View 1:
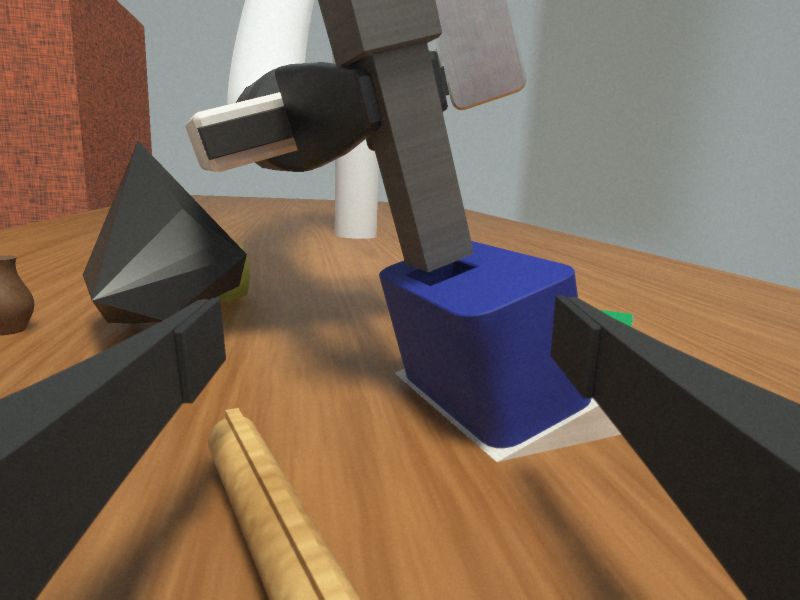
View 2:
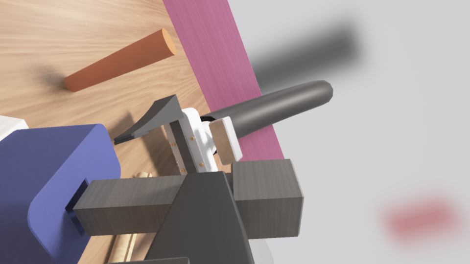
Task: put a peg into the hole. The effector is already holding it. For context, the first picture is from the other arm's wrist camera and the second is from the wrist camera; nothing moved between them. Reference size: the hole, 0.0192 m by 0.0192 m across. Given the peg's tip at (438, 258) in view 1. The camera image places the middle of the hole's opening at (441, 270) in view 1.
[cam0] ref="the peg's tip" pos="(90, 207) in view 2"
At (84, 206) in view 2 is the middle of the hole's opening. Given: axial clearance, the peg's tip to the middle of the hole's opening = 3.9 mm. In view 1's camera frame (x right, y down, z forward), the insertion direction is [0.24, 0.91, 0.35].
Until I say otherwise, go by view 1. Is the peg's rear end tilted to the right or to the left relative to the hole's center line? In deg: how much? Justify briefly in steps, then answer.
Tip at (438, 258)
50 mm back along its center line: (403, 115)
If it were straight, that would be at (405, 115)
The difference has a component of 2.7 px to the left
At about 3.08 px/mm, that's 2.7 / 3.08 = 0.9 mm
Its rear end leans asin(0.9 / 50) = 1° that way, so its tip points to the right
Final answer: 1° left
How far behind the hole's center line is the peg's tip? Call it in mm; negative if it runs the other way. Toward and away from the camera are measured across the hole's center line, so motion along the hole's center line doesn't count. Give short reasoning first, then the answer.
View 1: tip at (438, 258), hole at (441, 270)
View 2: tip at (90, 207), hole at (84, 206)
Let g be the gap along the axis, d the offset away from view 1's camera, and s the offset to the right in view 1
s ≈ 0.0 mm
In view 1 it looks 4.3 mm out along the axis: 0.95 g + 0.32 d = 4.3
In view 2 it looks 2.5 mm out along the axis: 0.86 g - 0.48 d - 0.17 s = 2.5
Solving: g = 3.9 mm, d = 1.8 mm
Final answer: 1.8
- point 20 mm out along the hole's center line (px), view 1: (429, 216)
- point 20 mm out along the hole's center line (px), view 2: (124, 203)
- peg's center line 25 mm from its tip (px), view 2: (141, 204)
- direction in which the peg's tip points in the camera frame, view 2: [-1.00, 0.05, 0.00]
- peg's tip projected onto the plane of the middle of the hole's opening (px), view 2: (81, 208)
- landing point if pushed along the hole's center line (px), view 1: (441, 268)
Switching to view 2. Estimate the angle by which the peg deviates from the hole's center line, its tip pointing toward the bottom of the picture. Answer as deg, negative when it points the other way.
-1
